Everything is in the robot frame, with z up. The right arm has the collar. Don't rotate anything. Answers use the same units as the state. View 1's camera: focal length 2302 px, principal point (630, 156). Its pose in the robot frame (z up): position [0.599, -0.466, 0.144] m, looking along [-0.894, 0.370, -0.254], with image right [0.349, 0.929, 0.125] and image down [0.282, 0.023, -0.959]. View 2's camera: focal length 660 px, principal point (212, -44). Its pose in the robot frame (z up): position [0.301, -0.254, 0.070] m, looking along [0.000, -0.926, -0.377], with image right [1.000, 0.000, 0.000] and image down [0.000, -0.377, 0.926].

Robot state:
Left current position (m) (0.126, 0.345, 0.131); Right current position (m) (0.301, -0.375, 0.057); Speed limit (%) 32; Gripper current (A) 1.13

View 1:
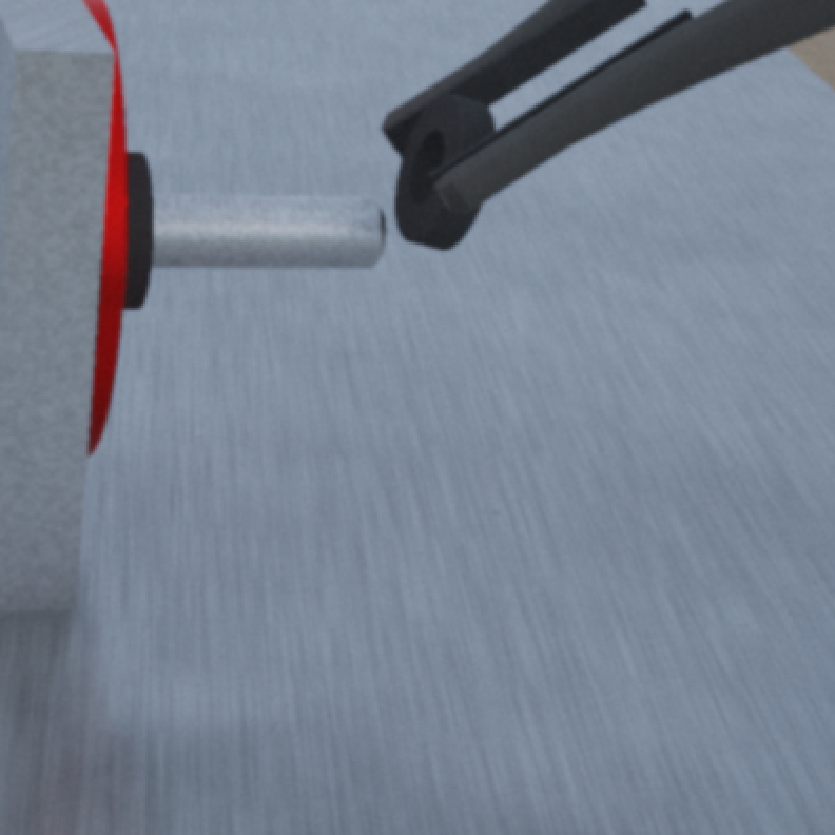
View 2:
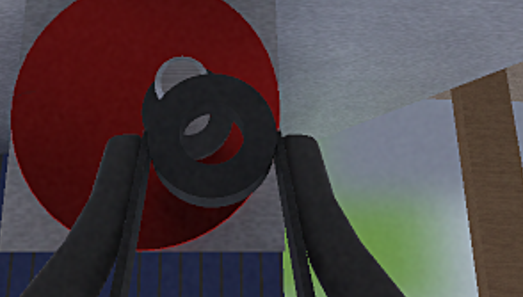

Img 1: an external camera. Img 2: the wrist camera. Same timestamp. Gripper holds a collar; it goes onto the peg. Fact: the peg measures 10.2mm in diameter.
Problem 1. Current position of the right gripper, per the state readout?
(0.301, -0.375, 0.057)
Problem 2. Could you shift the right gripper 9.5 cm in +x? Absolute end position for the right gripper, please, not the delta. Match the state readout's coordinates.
(0.396, -0.375, 0.057)
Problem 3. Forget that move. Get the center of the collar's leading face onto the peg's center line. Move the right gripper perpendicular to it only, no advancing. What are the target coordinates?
(0.295, -0.375, 0.045)
